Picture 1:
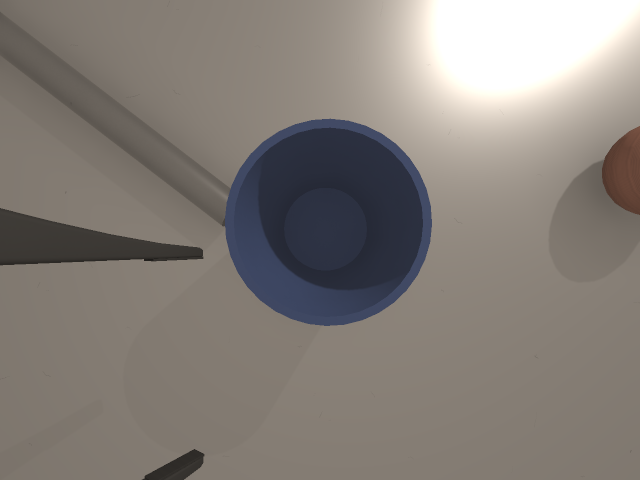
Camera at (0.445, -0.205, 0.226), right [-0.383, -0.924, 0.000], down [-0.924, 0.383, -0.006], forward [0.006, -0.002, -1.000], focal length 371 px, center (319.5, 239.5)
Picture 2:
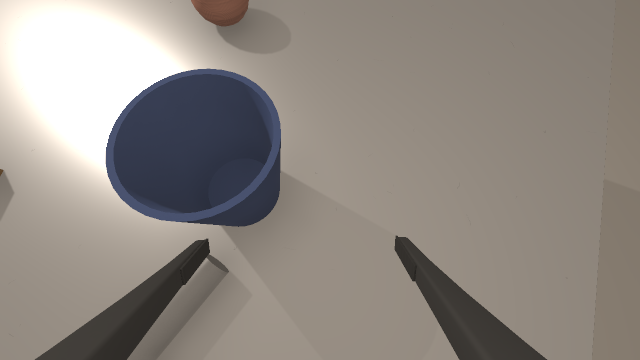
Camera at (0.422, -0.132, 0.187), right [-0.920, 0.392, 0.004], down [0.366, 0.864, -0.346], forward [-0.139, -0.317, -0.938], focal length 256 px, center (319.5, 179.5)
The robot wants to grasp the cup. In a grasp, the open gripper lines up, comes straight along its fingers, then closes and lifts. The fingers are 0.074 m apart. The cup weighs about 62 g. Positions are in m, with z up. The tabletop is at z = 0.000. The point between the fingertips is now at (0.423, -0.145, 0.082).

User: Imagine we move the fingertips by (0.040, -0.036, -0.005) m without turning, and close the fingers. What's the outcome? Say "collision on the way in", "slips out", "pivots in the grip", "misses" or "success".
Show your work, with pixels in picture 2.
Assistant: Open fingertips: (103, 205) and (273, 203)
Their height above the table: 0.078 m
Way in: clear.
The fingers overlap it by 0.006 m from their tips.
They meet a corner or a slope.
That's too steep for friction to hold.
Answer: slips out
